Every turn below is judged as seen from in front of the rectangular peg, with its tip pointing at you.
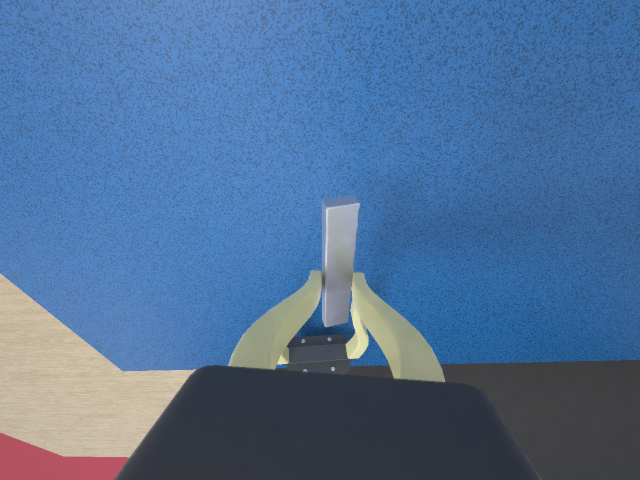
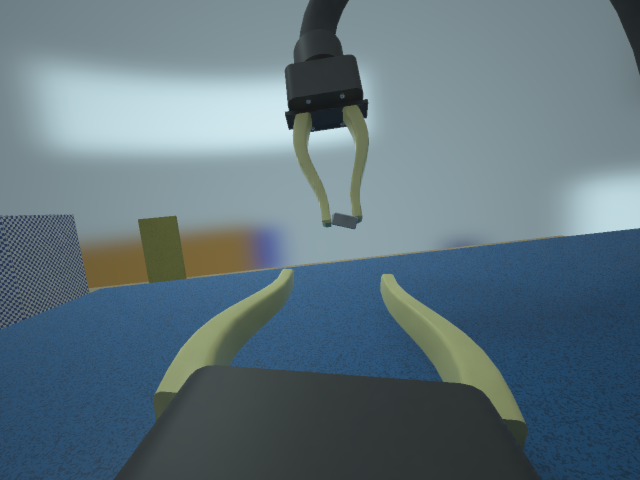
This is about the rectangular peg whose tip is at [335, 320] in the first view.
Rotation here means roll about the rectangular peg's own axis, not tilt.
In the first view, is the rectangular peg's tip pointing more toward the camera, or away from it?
away
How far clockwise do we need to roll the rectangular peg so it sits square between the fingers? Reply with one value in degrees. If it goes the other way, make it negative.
-20
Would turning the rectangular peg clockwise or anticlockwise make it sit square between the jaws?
anticlockwise
